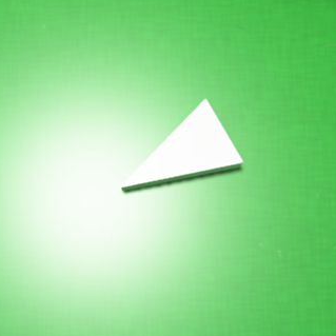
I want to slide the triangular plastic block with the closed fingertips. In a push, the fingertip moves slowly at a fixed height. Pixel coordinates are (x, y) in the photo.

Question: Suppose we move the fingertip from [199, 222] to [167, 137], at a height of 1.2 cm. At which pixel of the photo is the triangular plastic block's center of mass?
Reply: [189, 151]

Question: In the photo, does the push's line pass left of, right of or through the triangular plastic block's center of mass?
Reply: Left of it

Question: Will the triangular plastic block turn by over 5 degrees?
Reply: Yes
